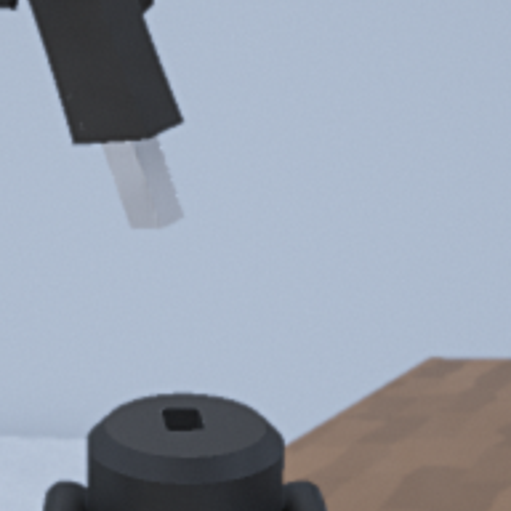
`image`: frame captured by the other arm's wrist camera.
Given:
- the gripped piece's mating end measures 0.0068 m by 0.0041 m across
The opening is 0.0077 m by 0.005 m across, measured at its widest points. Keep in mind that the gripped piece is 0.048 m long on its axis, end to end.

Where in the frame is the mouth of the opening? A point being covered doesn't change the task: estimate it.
(182, 418)
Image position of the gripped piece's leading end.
(157, 223)
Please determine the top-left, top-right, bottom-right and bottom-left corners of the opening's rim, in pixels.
(161, 408), (198, 407), (205, 429), (166, 430)
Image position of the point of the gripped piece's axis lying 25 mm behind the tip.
(90, 27)
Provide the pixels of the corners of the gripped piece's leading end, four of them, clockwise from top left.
(129, 229), (153, 216), (186, 216), (161, 229)
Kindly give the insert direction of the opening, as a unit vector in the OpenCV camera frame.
[0.00, 0.96, 0.27]
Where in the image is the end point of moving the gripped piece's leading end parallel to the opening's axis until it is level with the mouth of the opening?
(156, 439)
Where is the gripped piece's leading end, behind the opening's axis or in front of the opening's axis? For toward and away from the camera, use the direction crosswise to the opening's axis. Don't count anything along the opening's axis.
In front
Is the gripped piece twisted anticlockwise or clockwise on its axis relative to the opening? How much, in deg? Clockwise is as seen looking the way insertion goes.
Anticlockwise, 32.7°
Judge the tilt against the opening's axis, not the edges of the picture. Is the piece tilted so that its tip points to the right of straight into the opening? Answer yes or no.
yes
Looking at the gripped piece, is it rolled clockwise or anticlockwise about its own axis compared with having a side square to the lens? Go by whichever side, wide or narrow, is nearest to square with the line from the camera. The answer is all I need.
Anticlockwise
